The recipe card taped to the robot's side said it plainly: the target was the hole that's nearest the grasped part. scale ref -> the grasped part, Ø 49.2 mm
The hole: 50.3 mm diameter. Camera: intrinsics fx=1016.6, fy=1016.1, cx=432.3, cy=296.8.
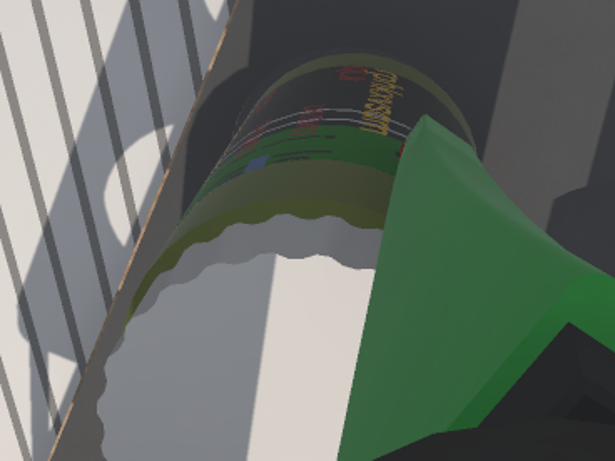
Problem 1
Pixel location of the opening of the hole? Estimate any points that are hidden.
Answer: [351, 169]

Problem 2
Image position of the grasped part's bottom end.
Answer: [358, 171]

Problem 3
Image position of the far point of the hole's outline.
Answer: [328, 278]

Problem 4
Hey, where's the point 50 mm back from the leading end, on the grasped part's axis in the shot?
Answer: [336, 268]

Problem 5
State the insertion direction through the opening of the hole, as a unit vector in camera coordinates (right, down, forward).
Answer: [0.00, -0.43, 0.90]

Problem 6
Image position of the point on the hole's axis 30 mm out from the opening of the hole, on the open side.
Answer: [339, 222]

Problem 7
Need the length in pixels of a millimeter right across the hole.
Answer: 4.9

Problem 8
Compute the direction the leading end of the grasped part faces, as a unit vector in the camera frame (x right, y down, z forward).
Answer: [0.01, -0.43, 0.91]

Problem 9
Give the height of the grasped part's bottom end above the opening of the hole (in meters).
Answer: 0.000 m

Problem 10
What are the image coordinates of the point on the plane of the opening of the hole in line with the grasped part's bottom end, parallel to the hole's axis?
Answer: [358, 171]

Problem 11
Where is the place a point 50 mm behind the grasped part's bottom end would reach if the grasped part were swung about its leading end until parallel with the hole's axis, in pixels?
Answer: [338, 269]

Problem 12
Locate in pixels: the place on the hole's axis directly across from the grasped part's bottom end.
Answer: [351, 170]

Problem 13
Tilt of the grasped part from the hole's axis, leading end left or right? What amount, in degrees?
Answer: 0 deg
